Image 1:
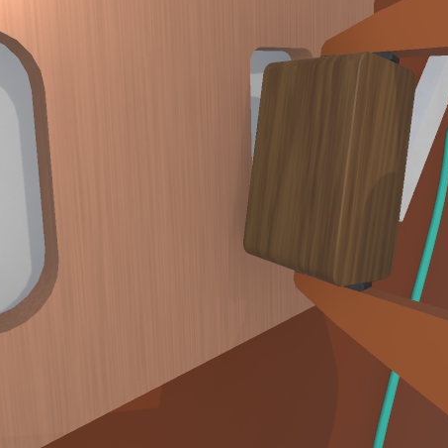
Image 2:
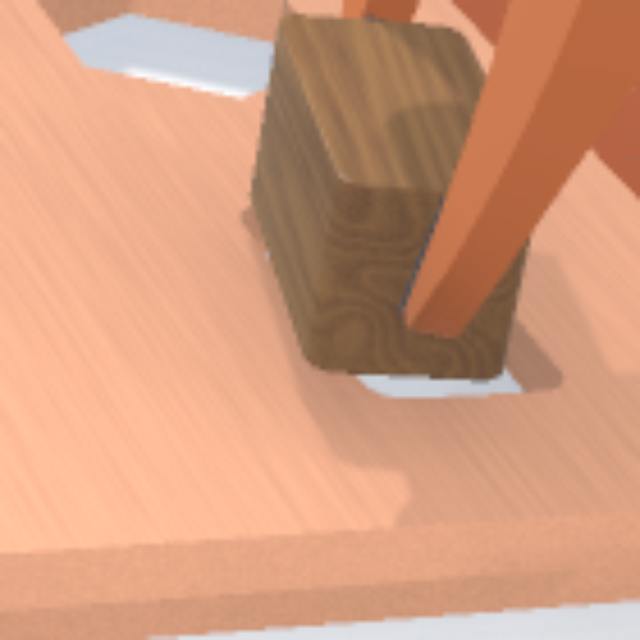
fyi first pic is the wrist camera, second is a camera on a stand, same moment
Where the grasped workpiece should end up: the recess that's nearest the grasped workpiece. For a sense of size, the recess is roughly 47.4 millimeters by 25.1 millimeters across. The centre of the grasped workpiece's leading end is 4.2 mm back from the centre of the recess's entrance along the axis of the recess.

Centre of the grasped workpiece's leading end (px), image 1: [284, 161]
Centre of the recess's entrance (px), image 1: [284, 140]
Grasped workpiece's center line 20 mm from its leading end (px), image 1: [363, 170]
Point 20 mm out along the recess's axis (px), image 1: [359, 145]
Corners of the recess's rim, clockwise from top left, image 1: [249, 46], [314, 48], [314, 219], [253, 239]
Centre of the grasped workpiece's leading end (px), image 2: [371, 282]
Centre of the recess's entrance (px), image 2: [397, 294]
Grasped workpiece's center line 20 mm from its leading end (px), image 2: [400, 126]
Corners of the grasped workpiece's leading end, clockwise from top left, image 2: [245, 187], [429, 200], [508, 383], [308, 372]
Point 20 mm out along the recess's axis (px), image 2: [426, 141]
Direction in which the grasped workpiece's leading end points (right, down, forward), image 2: [-0.15, 0.87, 0.47]
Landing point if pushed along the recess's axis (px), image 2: [365, 314]
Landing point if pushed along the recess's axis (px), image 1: [270, 159]

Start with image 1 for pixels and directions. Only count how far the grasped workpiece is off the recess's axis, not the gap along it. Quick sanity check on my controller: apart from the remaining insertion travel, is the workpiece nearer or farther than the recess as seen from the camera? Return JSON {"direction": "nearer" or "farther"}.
{"direction": "nearer"}

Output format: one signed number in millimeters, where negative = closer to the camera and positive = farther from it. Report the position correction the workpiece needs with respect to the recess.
5.0

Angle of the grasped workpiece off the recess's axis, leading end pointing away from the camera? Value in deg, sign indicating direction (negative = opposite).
0

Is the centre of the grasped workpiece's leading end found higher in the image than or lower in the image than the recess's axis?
Lower

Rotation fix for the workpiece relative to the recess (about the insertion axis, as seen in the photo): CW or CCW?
CCW
